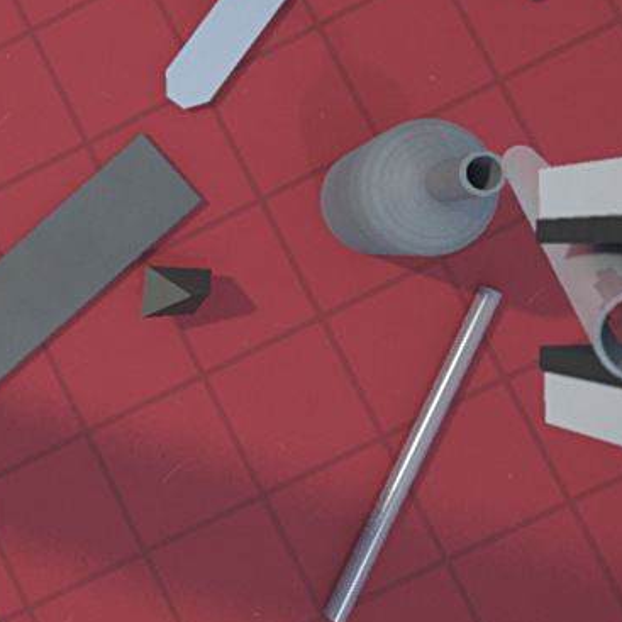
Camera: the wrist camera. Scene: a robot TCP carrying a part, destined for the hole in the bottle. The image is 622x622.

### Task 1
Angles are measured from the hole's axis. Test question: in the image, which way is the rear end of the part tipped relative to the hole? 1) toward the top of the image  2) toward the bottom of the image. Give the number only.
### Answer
2
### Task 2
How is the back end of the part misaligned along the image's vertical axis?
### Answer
Tilted down
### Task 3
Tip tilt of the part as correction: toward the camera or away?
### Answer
As correction, the tip should be tilted 20° toward the camera.
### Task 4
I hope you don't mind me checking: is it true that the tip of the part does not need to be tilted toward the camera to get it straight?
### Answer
No
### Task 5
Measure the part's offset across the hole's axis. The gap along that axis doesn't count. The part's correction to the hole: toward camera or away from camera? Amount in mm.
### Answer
Toward camera, 1.8 mm.
